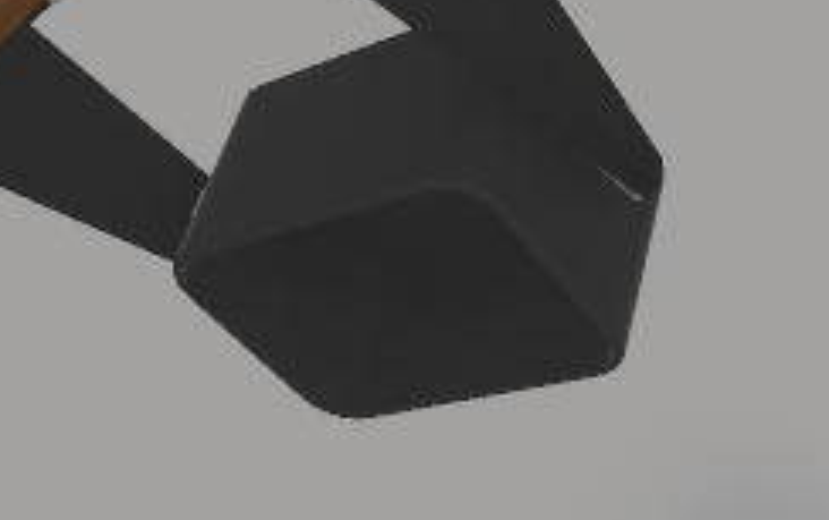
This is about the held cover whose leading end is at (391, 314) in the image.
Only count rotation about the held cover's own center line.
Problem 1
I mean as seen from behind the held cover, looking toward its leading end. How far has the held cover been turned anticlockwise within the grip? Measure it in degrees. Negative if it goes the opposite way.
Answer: 11

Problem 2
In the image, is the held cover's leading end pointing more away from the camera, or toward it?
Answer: toward

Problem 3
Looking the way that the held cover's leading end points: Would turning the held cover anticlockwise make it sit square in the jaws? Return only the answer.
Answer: no
